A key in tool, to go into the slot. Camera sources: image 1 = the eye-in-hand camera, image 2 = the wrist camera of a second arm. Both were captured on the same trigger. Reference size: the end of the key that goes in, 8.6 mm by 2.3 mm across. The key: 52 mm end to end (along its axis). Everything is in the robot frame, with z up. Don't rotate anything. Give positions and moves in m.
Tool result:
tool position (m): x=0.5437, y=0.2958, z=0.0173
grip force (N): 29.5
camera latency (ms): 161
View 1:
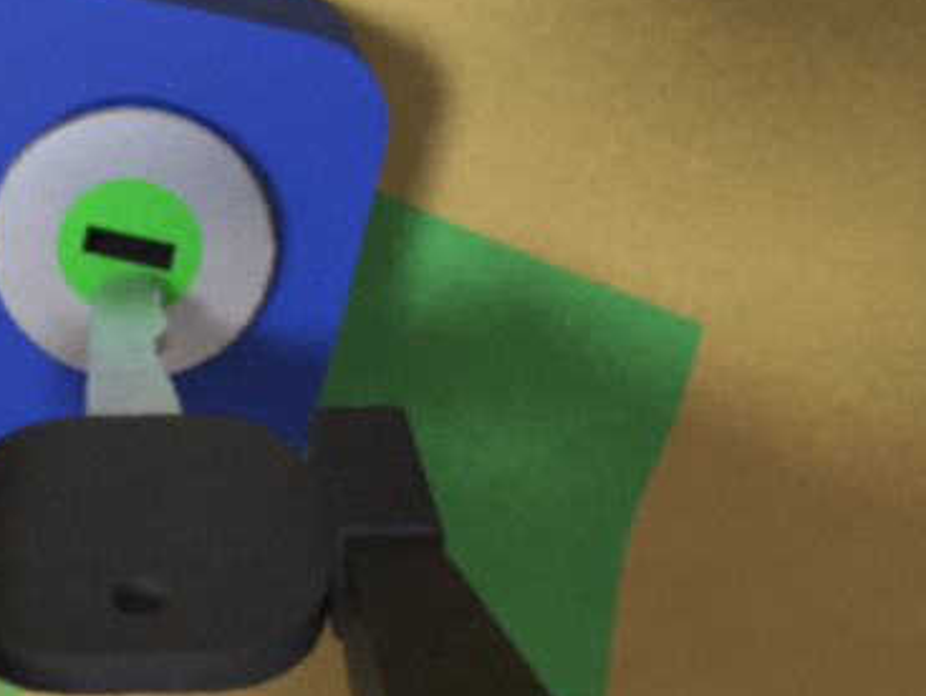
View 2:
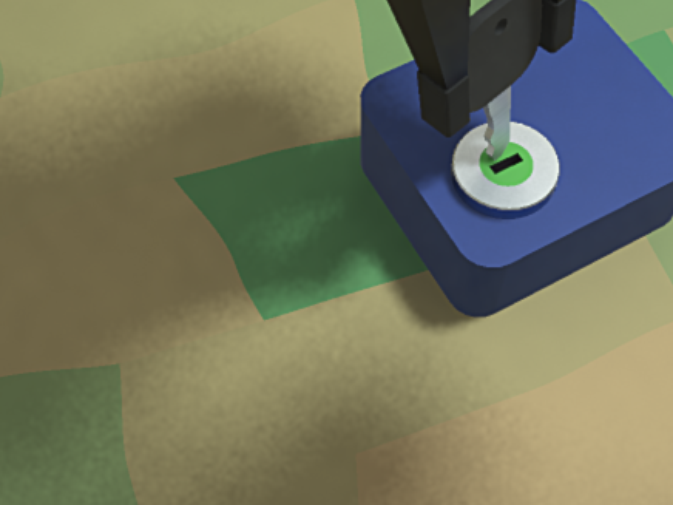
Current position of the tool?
x=0.5437, y=0.2958, z=0.0173
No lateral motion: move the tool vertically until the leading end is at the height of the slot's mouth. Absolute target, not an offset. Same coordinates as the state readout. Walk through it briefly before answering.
Now at x=0.5437, y=0.2958, z=0.0173
Move by x=0.0000, y=0.0000, z=-0.0004
x: 0.5437 + 0.0000 = 0.5437
y: 0.2958 + 0.0000 = 0.2958
z: 0.0173 - 0.0004 = 0.0169
=> x=0.5437, y=0.2958, z=0.0169
